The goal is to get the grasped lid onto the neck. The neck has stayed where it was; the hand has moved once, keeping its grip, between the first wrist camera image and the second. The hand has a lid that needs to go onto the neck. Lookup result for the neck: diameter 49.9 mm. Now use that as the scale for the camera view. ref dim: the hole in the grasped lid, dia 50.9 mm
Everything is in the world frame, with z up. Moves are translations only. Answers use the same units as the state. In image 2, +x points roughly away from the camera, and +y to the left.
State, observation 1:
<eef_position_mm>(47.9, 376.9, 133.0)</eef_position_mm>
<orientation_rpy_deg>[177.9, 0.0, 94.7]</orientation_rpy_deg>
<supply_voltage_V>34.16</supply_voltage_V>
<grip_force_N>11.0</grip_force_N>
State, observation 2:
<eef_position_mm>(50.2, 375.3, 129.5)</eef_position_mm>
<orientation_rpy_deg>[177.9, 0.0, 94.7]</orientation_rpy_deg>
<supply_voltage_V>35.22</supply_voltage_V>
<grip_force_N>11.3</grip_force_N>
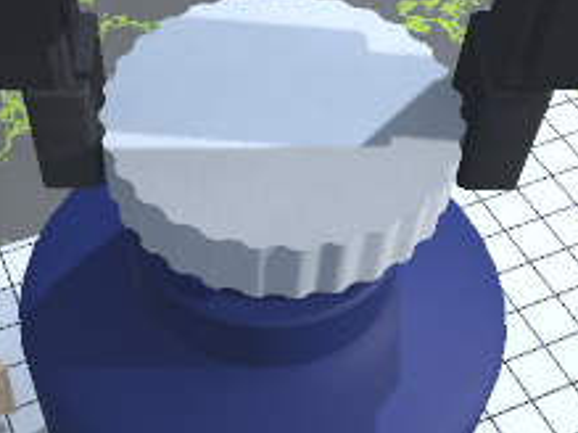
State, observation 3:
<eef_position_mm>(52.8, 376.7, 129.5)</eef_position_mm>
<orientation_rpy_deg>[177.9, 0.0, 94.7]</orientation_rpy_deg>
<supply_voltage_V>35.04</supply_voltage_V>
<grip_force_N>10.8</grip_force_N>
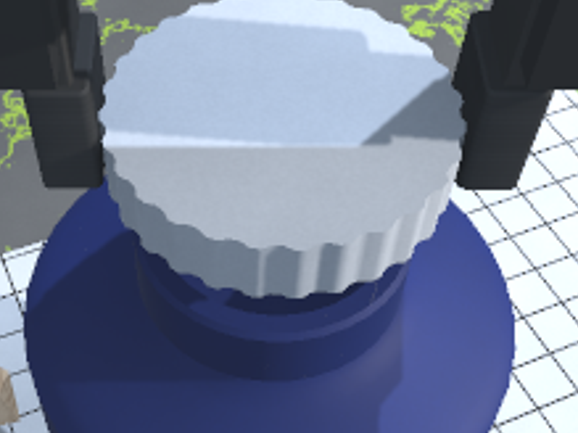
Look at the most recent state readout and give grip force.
10.8 N
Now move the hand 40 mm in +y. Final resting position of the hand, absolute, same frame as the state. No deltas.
(52.8, 416.7, 129.5)
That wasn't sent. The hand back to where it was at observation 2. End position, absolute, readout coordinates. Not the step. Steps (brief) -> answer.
Now at (52.8, 376.7, 129.5)
Move by (-2.6, -1.4, 0.0)
x: 52.8 - 2.6 = 50.2
y: 376.7 - 1.4 = 375.3
z: 129.5 + 0.0 = 129.5
Final answer: (50.2, 375.3, 129.5)
